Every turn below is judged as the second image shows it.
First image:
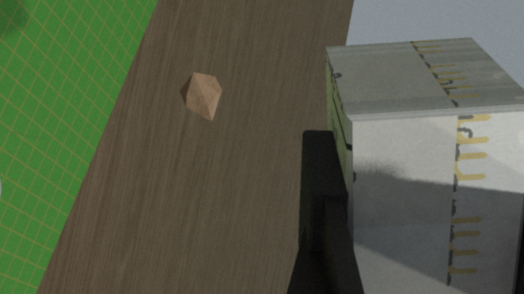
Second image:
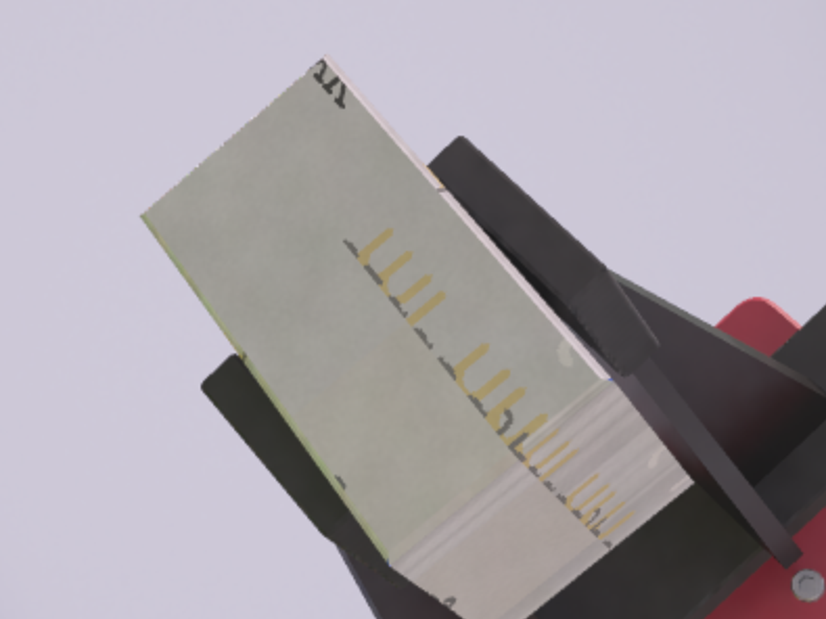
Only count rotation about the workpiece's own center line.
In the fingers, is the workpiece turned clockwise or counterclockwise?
Clockwise
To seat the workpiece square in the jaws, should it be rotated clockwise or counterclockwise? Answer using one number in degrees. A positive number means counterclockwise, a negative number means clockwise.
+4
